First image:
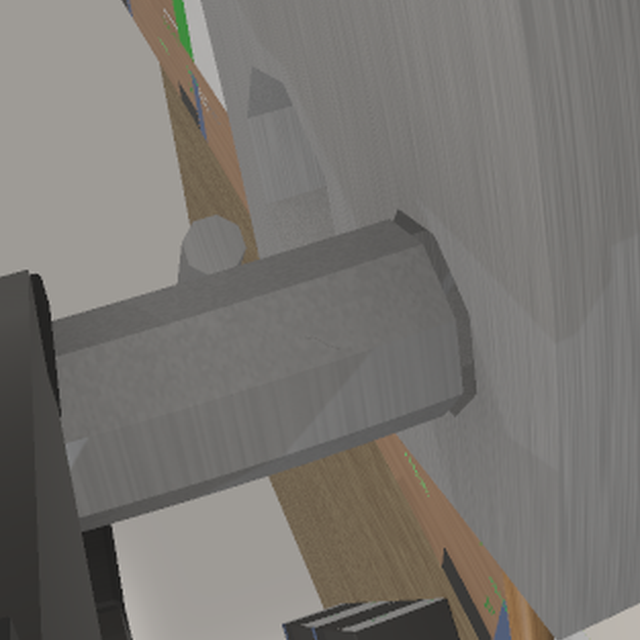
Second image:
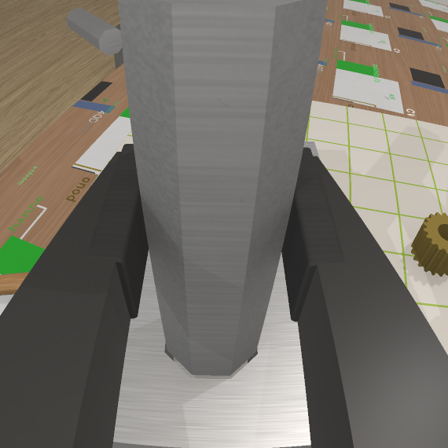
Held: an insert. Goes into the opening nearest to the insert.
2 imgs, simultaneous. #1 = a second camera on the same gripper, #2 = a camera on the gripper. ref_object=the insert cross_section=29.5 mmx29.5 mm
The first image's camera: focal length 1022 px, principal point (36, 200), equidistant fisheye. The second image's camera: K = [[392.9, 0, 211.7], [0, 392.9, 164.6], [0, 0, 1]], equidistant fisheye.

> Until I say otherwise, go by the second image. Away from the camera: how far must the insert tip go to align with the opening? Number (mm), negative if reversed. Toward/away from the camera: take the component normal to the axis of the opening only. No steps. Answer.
0.5
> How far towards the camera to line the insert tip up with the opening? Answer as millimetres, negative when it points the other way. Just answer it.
-0.5
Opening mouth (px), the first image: (428, 313)
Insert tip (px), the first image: (417, 318)
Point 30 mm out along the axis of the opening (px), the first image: (247, 373)
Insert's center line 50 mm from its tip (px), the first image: (107, 416)
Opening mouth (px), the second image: (211, 337)
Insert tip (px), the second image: (211, 335)
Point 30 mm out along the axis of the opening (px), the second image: (212, 291)
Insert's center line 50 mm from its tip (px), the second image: (215, 245)
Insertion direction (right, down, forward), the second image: [-0.01, 0.77, 0.63]
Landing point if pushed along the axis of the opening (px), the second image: (211, 338)
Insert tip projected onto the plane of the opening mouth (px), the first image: (429, 314)
